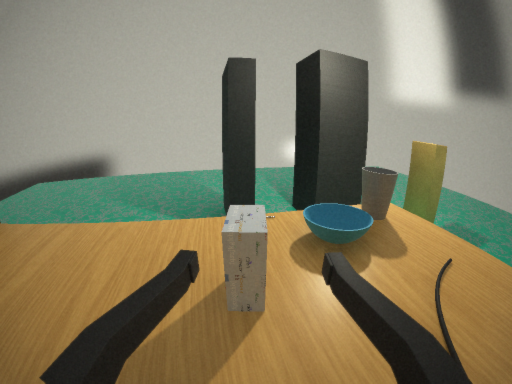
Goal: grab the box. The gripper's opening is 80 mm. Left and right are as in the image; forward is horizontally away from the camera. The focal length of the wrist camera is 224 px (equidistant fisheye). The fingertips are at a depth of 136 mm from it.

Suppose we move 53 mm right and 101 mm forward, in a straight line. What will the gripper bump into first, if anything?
The box
